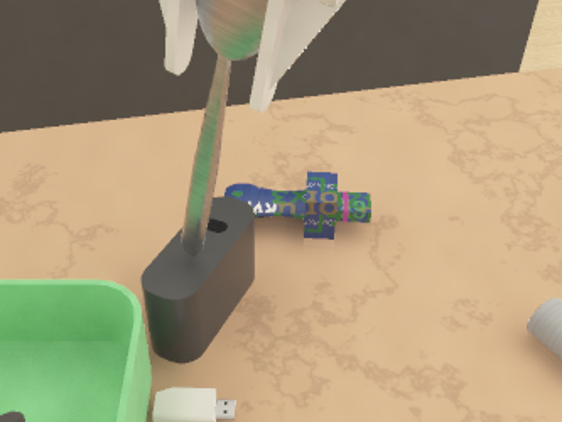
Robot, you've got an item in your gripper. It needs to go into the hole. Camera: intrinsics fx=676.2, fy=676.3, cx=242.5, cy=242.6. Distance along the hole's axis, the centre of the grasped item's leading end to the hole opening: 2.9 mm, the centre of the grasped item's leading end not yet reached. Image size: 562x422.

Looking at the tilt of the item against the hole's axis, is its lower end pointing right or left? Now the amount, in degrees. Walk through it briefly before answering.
Lower end at (190,251)
50 mm back along its center line: (208,149)
If it were straight, that would be at (180,140)
The difference has a component of 27.0 px right
At about 3.04 px/mm, that's 27.0 / 3.04 = 8.9 mm
Its top leans asin(8.9 / 50) = 10° that way, so its lower end points left
Answer: Left, 10 degrees

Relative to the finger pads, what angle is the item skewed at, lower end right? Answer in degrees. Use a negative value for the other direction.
0

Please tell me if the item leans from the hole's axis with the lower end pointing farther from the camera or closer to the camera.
Farther

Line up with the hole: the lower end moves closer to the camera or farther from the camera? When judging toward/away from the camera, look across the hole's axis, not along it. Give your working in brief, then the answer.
Lower end at (190,251), hole at (214,225)
Gap along the axis ≈ 2.9 mm
Pushed straight in, it lands at (191,257)
Its miss has a component of 29.7 px closer to the camera
Scale that way ≈ 1.67 px/mm
Offset = 29.7 / 1.67 = 17.8 mm
Answer: Farther

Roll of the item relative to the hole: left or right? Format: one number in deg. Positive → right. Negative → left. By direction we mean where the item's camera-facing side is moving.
-7

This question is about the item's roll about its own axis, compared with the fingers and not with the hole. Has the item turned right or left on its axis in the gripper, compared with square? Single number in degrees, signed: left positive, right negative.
+7
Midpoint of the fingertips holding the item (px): (217,89)
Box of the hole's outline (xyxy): [202, 218, 227, 232]
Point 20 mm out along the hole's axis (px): (212,185)
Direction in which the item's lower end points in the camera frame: [-0.17, 0.68, 0.71]
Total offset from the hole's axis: 20.4 mm
